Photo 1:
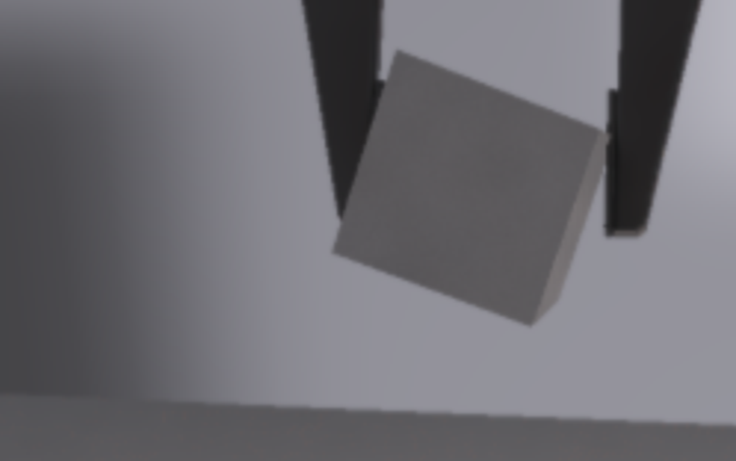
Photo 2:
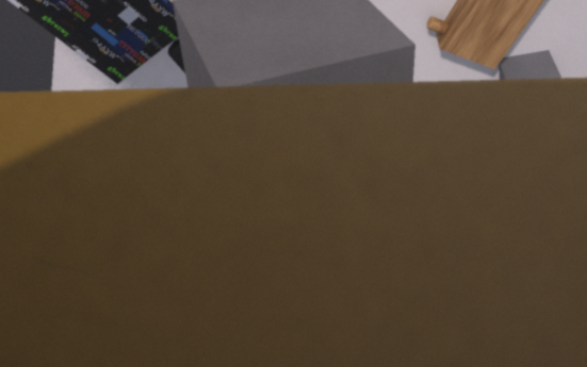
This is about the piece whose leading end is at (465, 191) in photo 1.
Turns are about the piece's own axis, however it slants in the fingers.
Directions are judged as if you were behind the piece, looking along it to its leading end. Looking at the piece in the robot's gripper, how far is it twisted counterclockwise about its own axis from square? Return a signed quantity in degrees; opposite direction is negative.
19

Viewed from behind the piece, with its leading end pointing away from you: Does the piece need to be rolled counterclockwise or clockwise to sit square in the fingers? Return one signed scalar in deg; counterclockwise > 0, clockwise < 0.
-19

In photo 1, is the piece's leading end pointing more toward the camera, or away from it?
Toward
